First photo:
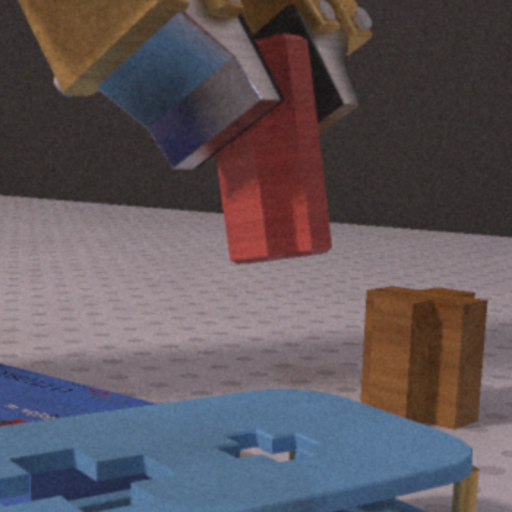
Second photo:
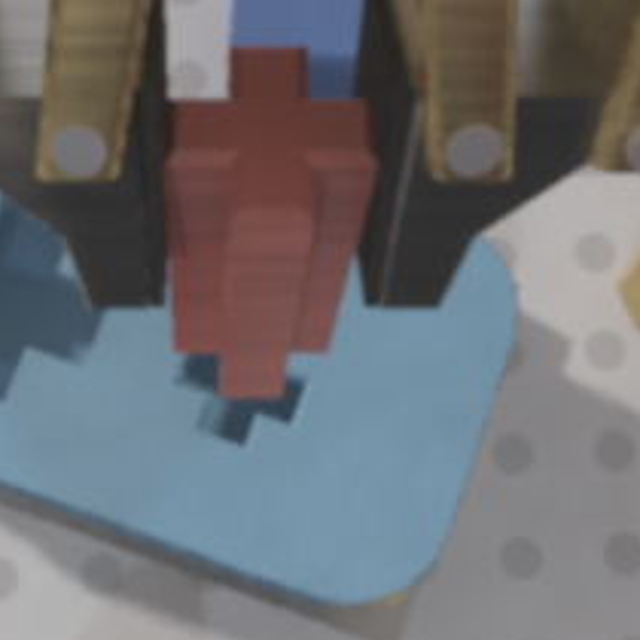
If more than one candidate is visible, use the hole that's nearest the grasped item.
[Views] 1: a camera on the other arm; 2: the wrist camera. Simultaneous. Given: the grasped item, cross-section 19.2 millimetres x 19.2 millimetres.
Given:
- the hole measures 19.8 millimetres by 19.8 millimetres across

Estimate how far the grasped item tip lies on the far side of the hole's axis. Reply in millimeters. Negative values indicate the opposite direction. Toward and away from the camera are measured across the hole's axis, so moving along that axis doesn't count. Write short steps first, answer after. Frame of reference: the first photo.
The first photo: tip at [281, 259], hole at [267, 444]
The second photo: tip at [249, 330], hole at [243, 381]
Let g be the gap along the axis, d the offset away from the first photo's camera, and s the offset to the right in the first photo
s ≈ 1.3 mm
In the first photo it looks 35.9 mm out along the axis: 0.96 g + 0.29 d = 35.9
In the second photo it looks -0.4 mm across the axis (right is positive): 0.71 d + 0.7 s = -0.4
Solving: g = 38.0 mm, d = -1.8 mm
Answer: -1.8
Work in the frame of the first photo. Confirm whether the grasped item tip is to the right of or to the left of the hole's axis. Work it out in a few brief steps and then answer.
Tip at [281, 259], hole at [267, 444]
Gap along the axis ≈ 38.2 mm
Pushed straight in, it lands at [274, 447]
Its miss has a component of 6.6 px right
Scale that way ≈ 4.93 px/mm
Offset = 6.6 / 4.93 = 1.3 mm
Answer: Right
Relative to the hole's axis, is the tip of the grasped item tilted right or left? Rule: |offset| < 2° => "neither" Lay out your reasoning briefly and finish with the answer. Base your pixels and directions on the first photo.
Tip at [281, 259]
20 mm back along its center line: [268, 155]
If it were straight, that would be at [284, 154]
The difference has a component of 16.9 px left
At about 5.24 px/mm, that's 16.9 / 5.24 = 3.2 mm
Its rear end leans asin(3.2 / 20) = 9° that way, so its tip points right
Answer: Right
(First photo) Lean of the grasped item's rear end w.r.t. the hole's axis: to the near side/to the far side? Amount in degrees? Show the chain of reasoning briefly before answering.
If it were straight, the grasped item would be seen about 83° from end-on
It's seen about 89° from end-on
Its rear end leans 89 - 83 = 6° to the far side, so its tip points to the near side
Answer: 6° to the far side
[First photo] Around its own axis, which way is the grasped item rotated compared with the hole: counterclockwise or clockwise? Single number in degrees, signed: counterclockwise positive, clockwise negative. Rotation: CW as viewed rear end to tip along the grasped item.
20
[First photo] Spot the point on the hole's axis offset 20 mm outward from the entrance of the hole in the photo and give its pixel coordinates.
[271, 348]
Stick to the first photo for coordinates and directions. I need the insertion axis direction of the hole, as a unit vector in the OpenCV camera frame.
[-0.03, 0.98, 0.21]
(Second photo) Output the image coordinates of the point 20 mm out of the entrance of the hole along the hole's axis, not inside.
[249, 350]
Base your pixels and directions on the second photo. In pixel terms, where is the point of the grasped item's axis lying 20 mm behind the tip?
[258, 247]
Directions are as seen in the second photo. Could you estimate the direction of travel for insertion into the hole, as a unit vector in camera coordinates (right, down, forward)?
[-0.01, 0.14, 0.99]
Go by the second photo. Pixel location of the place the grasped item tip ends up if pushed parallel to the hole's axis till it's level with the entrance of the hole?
[238, 394]
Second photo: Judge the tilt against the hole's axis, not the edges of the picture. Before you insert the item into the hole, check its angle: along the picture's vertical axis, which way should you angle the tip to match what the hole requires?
Up
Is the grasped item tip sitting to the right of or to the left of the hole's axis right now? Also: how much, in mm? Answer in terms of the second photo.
0.8 mm left
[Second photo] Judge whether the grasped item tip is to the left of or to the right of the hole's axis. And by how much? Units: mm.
0.8 mm left
